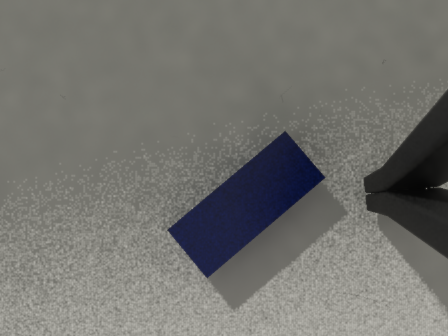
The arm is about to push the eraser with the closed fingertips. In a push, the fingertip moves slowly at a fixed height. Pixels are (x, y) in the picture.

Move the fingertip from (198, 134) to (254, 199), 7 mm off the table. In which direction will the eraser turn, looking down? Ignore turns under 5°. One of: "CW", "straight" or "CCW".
CW
